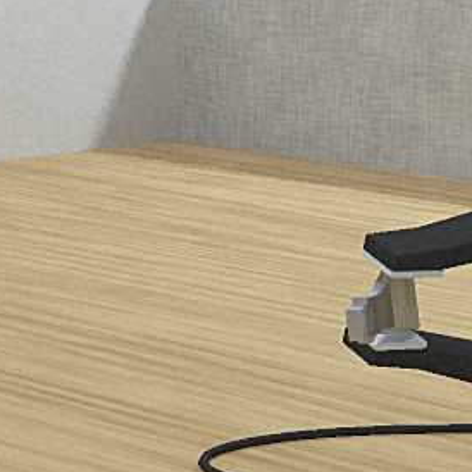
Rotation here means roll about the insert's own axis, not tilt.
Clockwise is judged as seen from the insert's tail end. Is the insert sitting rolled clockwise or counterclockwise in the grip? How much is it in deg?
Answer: Clockwise, 20.7°
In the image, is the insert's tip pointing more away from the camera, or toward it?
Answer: Toward
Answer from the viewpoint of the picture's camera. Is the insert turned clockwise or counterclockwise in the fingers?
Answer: Counterclockwise
